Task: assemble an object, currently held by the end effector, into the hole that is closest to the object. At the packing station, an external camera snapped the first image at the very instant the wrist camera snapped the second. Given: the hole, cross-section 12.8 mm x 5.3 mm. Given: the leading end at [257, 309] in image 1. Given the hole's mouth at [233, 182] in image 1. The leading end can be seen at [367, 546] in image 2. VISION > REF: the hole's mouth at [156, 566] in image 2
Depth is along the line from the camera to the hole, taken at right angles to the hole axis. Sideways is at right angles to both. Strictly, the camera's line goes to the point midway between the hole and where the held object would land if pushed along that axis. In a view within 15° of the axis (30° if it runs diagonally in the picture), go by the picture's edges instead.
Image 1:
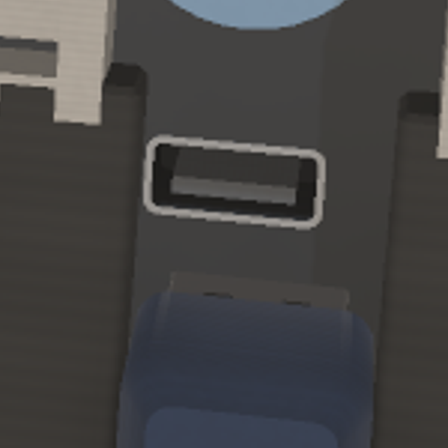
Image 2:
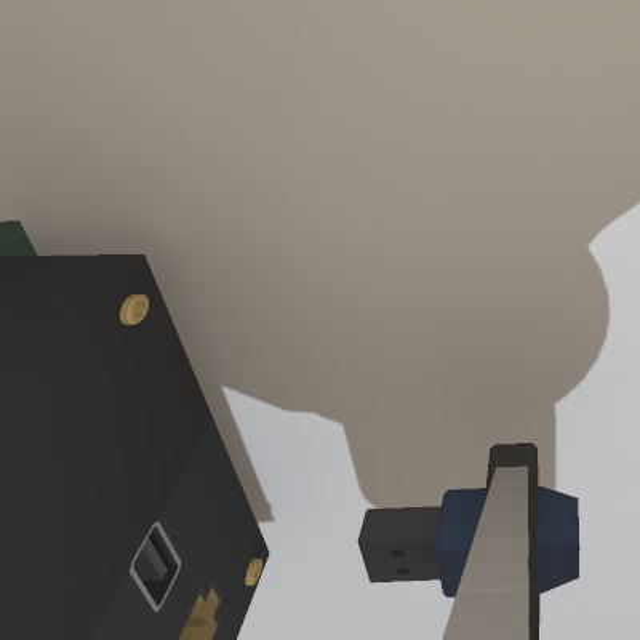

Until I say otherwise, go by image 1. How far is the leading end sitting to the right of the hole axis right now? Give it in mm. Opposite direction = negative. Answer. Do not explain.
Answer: 3.3
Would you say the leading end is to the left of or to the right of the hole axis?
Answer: right
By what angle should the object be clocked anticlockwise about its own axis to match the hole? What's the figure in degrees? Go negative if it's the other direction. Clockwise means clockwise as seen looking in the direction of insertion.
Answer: 0
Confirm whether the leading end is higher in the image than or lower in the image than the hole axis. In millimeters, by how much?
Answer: 0.3 mm lower
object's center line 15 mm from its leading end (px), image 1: [249, 374]
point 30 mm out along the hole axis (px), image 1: [212, 288]
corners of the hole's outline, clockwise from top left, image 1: [154, 142], [319, 157], [313, 222], [149, 205]
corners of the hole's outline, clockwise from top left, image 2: [155, 524], [179, 566], [158, 608], [131, 566]
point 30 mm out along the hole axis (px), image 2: [349, 559]
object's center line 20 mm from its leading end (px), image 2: [494, 540]
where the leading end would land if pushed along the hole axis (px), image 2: [151, 553]
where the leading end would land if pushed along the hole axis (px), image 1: [275, 188]
